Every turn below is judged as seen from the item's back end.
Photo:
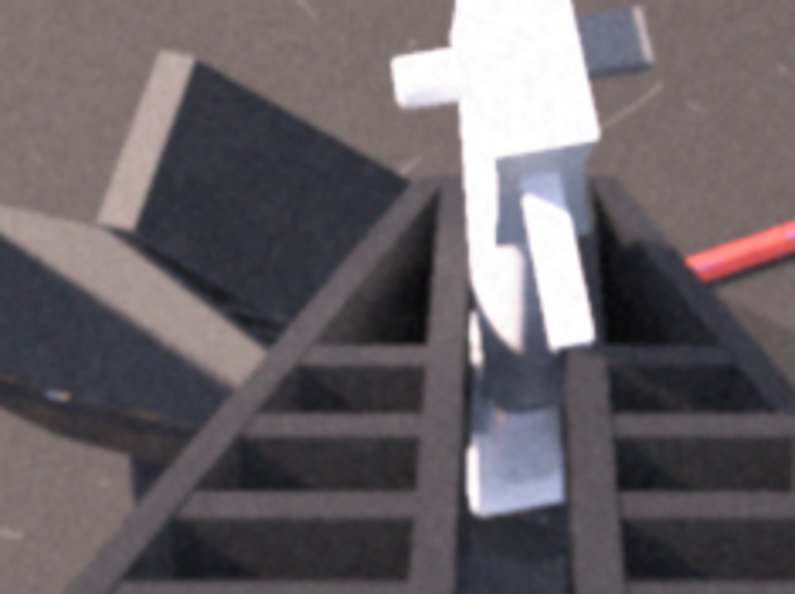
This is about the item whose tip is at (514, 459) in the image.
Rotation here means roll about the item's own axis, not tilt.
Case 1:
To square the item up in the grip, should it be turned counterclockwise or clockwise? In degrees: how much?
clockwise, 10 deg
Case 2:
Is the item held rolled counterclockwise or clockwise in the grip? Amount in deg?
counterclockwise, 10 deg
